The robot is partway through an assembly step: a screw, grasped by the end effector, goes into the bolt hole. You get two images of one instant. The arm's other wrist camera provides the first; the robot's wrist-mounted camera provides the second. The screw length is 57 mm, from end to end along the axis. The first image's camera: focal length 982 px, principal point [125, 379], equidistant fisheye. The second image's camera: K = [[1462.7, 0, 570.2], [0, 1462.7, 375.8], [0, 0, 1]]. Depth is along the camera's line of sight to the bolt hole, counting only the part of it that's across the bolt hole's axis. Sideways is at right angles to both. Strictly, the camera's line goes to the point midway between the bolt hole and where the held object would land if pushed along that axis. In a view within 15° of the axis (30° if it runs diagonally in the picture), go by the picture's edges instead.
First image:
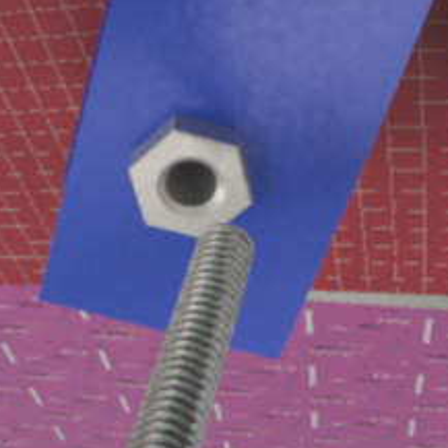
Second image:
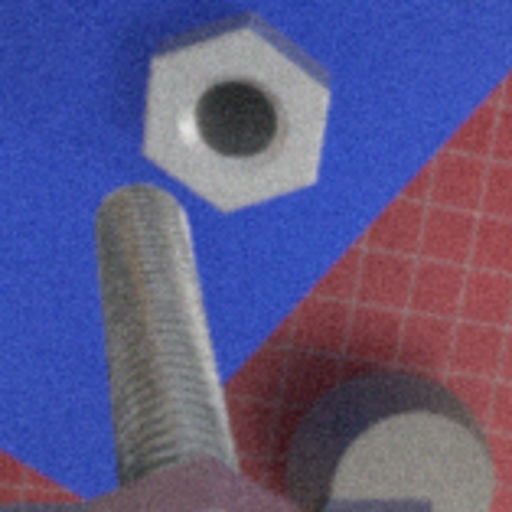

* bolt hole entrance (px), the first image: [190, 187]
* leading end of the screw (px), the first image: [226, 244]
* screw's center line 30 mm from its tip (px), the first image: [179, 398]
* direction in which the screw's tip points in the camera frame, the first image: [0.26, -0.69, 0.67]
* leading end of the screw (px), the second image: [139, 221]
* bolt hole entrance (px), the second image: [234, 124]
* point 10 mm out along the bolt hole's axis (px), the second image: [225, 162]
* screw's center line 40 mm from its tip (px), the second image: [175, 463]
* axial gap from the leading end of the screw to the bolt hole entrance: 22 mm
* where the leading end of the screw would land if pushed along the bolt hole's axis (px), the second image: [170, 131]
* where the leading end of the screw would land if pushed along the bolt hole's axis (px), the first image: [226, 169]

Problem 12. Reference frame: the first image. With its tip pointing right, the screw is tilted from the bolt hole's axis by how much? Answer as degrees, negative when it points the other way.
10

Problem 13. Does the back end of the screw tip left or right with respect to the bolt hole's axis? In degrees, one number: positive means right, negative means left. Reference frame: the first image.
-10

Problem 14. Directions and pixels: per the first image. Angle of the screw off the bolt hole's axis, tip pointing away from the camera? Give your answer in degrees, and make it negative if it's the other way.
-5

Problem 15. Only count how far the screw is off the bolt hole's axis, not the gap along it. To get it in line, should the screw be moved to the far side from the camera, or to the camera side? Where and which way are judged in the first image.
To the far side from the camera, 3 mm.

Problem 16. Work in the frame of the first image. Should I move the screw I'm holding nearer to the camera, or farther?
I should move it farther.

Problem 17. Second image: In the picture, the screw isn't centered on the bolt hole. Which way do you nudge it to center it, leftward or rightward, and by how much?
Rightward, 6 mm

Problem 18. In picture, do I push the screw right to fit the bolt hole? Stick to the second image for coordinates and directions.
Yes

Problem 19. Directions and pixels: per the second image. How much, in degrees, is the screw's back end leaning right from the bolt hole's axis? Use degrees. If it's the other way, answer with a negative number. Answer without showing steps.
11

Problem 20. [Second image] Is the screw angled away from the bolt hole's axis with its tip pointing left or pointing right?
left
